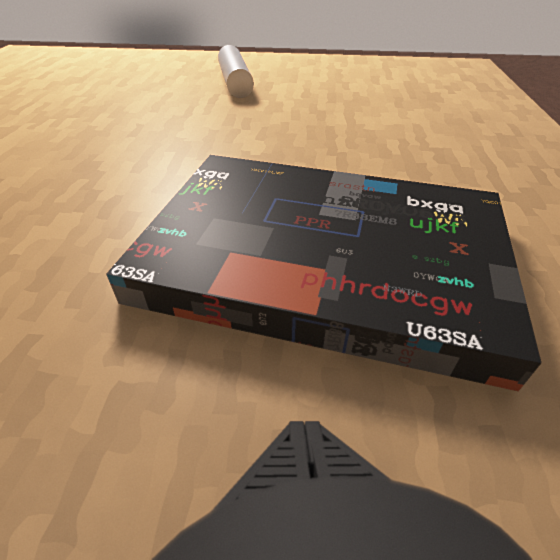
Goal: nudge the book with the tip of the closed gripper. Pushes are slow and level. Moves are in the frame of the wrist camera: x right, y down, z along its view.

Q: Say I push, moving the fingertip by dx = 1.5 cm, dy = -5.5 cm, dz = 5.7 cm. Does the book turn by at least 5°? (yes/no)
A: no

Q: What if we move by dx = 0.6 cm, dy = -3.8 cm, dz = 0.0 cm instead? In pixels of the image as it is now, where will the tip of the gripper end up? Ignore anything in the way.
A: (320, 332)
